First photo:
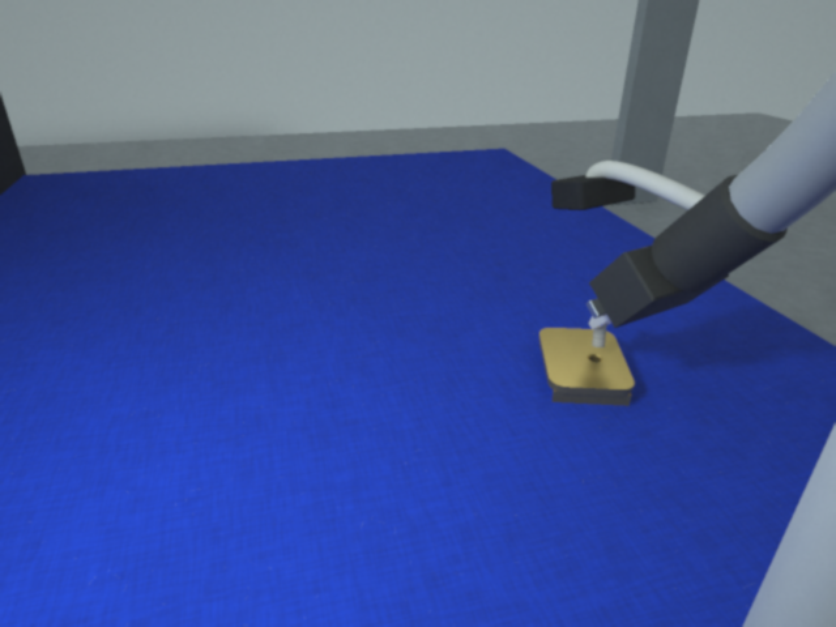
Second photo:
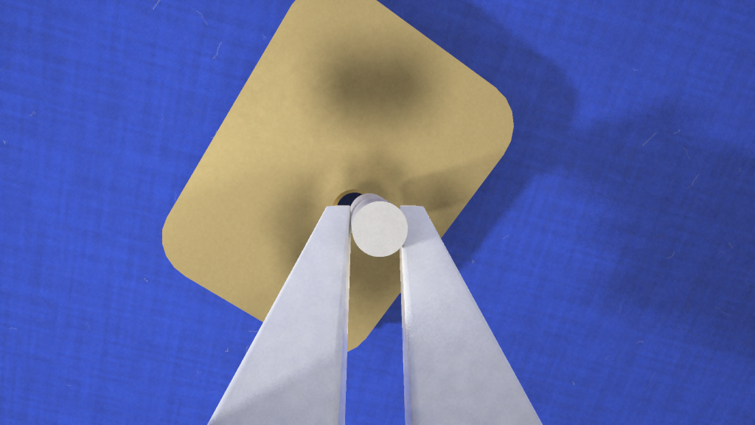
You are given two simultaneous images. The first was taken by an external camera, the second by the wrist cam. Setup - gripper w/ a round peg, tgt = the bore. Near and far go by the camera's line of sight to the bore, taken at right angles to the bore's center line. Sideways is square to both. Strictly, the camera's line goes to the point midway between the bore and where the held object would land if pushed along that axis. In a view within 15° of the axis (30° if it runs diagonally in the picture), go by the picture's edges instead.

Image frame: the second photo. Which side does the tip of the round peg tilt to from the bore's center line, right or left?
Left
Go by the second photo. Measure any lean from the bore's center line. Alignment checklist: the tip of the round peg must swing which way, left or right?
right
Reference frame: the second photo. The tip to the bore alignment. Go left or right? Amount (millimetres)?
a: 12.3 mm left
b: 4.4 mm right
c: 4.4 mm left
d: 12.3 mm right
c
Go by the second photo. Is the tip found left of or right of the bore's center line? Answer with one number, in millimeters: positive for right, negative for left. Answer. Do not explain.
4.4
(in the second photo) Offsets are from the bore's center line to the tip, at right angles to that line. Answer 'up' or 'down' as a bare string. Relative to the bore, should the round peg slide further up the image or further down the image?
down
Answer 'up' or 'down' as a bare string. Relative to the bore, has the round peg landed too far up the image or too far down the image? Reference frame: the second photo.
up
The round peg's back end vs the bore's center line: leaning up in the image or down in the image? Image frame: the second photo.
Up
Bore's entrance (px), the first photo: (595, 358)
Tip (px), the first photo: (598, 345)
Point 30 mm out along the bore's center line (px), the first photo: (600, 328)
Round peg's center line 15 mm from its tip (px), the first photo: (599, 329)
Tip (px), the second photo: (369, 213)
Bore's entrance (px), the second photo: (354, 211)
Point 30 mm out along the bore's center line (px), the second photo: (349, 245)
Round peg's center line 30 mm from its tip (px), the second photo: (377, 225)
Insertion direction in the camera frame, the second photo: [0.00, -0.24, 0.97]
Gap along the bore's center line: 10.4 mm
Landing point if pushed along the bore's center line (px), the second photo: (369, 203)
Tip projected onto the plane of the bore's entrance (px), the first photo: (596, 355)
